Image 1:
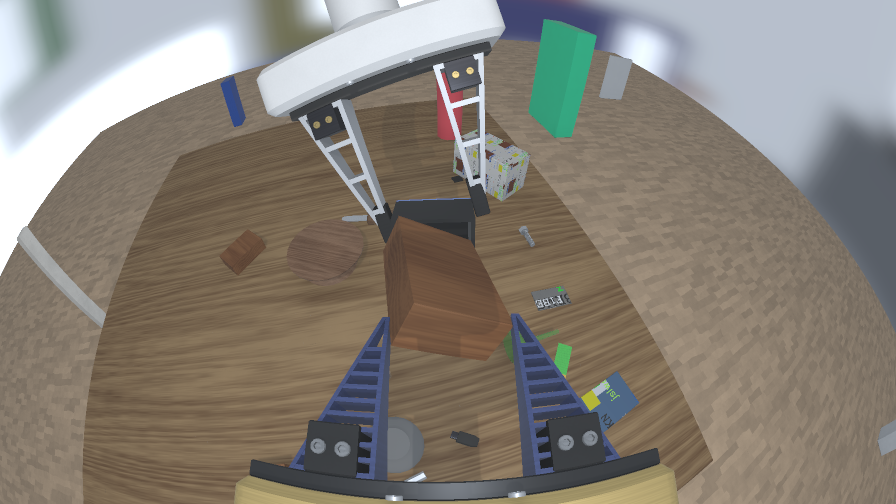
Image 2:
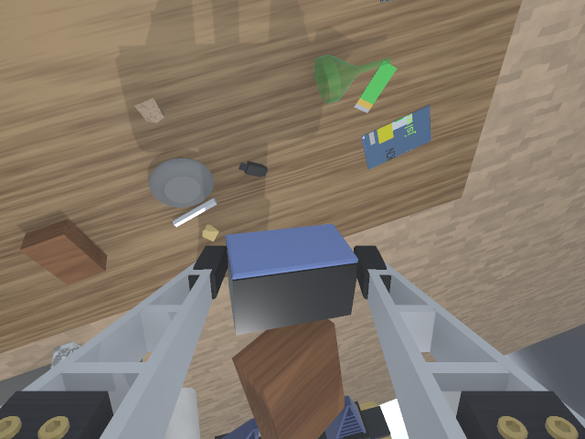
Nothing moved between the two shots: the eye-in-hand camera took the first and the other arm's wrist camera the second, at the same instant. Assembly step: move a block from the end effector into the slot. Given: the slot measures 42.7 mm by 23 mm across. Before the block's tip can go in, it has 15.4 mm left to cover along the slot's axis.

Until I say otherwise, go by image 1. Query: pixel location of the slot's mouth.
(433, 240)
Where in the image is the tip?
(427, 245)
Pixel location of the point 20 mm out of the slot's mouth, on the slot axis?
(432, 260)
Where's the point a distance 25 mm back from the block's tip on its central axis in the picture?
(435, 273)
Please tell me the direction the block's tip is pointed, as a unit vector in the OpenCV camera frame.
[-0.20, -0.53, 0.82]
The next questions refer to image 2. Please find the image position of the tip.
(284, 339)
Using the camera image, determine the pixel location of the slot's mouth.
(287, 300)
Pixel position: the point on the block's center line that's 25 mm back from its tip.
(293, 375)
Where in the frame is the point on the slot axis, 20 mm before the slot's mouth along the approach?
(286, 334)
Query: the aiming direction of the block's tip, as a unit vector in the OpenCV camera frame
[-0.15, -0.86, -0.49]
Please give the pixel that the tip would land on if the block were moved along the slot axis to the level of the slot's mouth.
(285, 313)
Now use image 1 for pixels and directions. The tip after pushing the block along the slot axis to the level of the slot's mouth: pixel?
(428, 230)
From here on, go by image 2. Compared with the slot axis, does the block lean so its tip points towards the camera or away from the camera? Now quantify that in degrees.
2° towards
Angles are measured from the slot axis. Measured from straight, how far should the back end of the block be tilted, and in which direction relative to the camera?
2°, toward the camera
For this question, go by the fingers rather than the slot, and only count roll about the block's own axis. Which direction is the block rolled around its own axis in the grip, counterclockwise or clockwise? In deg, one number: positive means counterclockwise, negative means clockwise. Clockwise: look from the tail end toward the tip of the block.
-28
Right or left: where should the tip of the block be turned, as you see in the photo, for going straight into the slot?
right
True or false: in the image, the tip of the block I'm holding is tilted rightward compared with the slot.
False
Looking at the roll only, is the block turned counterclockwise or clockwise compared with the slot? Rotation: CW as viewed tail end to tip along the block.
clockwise
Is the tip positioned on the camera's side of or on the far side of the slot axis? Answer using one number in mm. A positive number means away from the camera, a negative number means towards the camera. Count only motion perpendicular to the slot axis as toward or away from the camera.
-7.3
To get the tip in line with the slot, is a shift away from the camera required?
yes
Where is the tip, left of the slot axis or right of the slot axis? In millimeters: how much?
0.7 mm left
